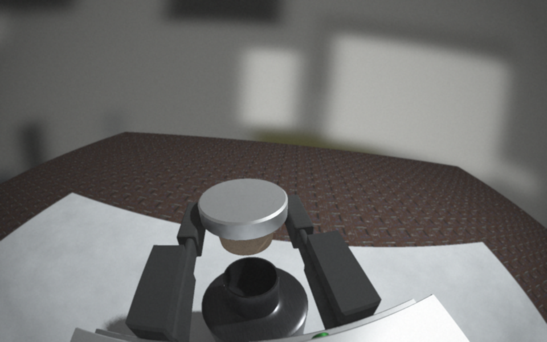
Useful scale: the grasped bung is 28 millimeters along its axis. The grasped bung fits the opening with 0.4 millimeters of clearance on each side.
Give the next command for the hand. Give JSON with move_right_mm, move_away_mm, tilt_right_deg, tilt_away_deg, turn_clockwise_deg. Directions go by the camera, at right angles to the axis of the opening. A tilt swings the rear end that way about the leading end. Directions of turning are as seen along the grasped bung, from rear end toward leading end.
{"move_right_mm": -0.2, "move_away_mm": -2.5, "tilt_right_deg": 0, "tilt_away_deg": 0, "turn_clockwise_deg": 0}
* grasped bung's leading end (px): (246, 237)
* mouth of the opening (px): (250, 275)
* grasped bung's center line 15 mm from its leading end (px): (244, 216)
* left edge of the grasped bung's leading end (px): (220, 239)
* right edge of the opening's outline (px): (276, 272)
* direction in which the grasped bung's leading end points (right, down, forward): [0.01, 0.93, 0.36]
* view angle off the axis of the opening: 40 deg
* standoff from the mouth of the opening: 31.9 mm
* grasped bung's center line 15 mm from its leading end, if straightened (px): (244, 216)
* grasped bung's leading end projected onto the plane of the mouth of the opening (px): (250, 273)
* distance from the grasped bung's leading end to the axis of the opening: 2.5 mm
